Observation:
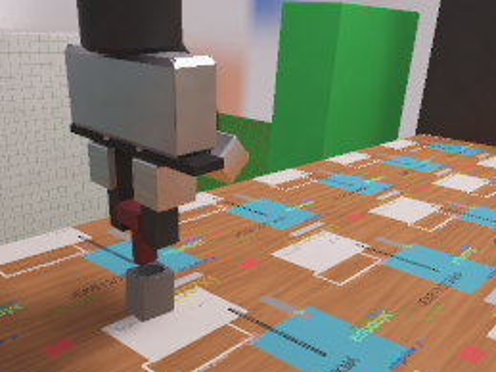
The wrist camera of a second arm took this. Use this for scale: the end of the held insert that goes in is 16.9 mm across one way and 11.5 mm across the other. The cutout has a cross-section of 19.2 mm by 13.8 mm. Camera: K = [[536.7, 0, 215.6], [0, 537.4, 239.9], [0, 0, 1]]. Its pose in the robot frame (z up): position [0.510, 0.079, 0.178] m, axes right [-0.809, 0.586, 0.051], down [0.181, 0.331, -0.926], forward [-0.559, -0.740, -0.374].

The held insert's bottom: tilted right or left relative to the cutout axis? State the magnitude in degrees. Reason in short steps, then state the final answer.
Bottom at [145, 260]
10 mm back along its center line: [144, 246]
If it were straight, that would be at [145, 246]
The difference has a component of 0.9 px left
At about 1.58 px/mm, that's 0.9 / 1.58 = 0.6 mm
Its rear end leans asin(0.6 / 10) = 3° that way, so its bottom points right
Answer: Right, 3 deg
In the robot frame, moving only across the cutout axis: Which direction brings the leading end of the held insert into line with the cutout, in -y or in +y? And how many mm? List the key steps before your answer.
Move right ≈ 3.1 mm, along [-0.87, 0.49, 0.00]
Move away from the camera ≈ -4.7 mm, along [-0.49, -0.87, 0.00]
y: 3.1 × 0.49 + -4.7 × -0.87 = 5.6 mm
Answer: +y, 5.6 mm
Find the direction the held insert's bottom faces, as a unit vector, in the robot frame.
[-0.07, -0.01, -1.00]
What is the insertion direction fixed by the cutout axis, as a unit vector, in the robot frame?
[0.00, 0.00, -1.00]
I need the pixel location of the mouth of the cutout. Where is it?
[150, 270]
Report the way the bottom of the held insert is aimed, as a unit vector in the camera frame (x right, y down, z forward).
[0.00, 0.91, 0.42]
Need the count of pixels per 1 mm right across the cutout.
1.6
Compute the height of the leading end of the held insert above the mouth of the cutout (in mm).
4.7 mm
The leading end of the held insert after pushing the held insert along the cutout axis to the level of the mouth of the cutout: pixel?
[145, 267]
